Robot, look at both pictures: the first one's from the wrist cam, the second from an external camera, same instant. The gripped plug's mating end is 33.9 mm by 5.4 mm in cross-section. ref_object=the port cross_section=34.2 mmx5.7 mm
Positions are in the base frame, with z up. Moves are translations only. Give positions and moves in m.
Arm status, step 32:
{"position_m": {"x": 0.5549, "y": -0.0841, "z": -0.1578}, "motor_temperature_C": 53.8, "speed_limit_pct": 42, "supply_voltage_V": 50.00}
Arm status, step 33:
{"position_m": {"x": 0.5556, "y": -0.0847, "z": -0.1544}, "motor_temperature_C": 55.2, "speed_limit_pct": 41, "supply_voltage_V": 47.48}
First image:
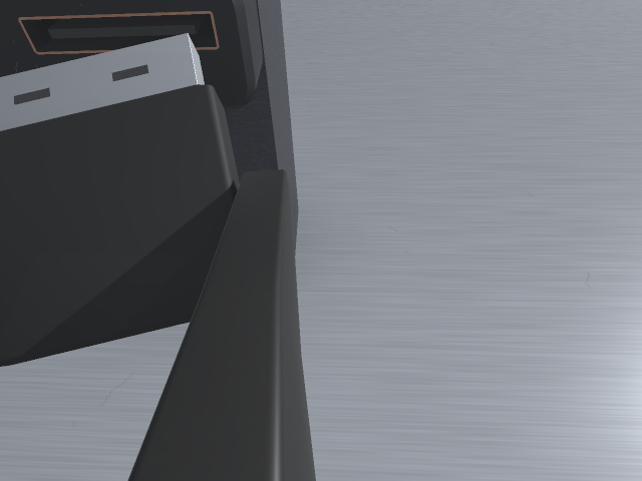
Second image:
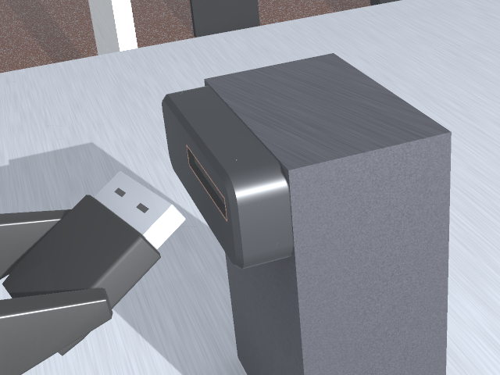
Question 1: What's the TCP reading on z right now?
-0.1544
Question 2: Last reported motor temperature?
55.2 C
